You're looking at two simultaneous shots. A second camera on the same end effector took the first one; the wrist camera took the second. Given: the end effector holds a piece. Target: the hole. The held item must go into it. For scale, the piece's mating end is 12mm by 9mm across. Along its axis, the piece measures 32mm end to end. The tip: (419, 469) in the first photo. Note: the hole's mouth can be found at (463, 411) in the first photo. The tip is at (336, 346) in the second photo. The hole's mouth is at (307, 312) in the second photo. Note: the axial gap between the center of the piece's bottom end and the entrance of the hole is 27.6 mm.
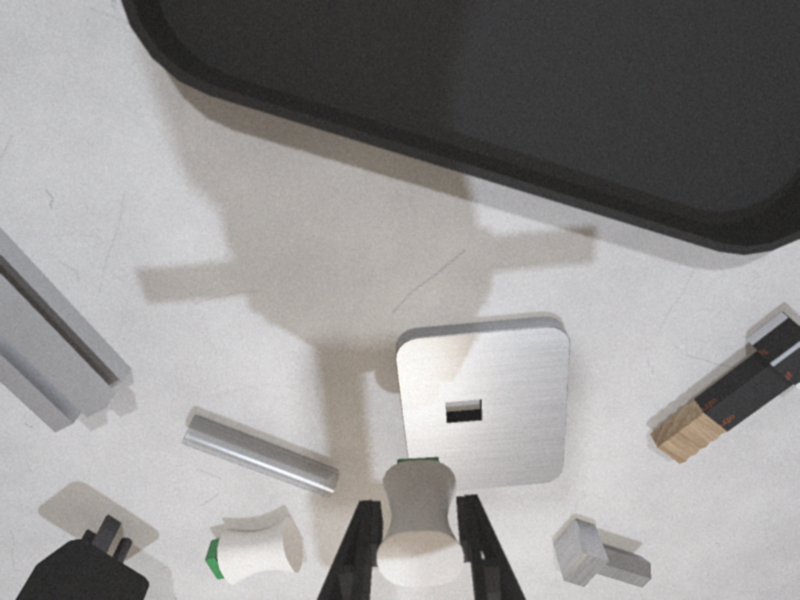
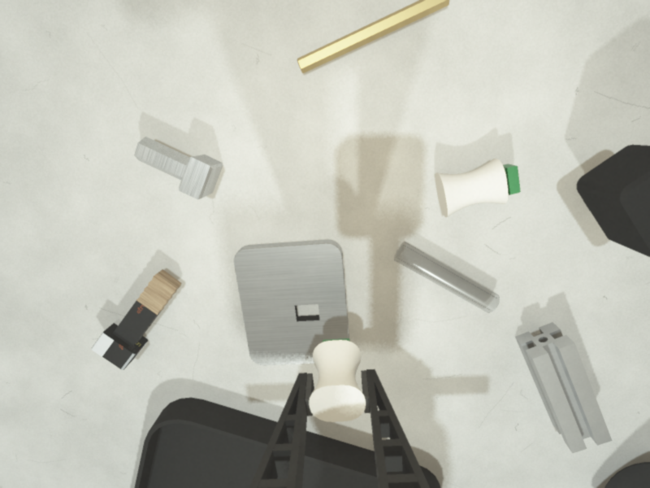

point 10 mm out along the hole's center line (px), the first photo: (467, 432)
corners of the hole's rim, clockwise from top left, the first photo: (444, 402), (481, 399), (482, 420), (446, 423)
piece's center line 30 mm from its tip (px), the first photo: (420, 551)
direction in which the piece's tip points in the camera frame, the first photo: [0.02, -0.39, 0.92]
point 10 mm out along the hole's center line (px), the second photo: (305, 322)
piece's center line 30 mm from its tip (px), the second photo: (337, 398)
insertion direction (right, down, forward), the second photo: [0.06, -0.29, 0.95]
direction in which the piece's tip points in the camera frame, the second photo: [0.02, -0.39, 0.92]
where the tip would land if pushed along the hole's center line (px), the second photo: (338, 317)
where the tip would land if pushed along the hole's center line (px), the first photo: (415, 407)
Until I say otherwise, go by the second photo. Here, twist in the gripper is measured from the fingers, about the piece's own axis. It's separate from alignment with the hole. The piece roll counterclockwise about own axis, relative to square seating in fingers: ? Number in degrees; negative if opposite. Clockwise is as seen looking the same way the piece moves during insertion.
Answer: 0
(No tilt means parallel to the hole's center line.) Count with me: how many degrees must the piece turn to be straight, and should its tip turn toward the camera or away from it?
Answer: 6 degrees, away from the camera.
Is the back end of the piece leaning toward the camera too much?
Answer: No
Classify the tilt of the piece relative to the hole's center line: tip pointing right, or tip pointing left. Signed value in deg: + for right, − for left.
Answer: -3
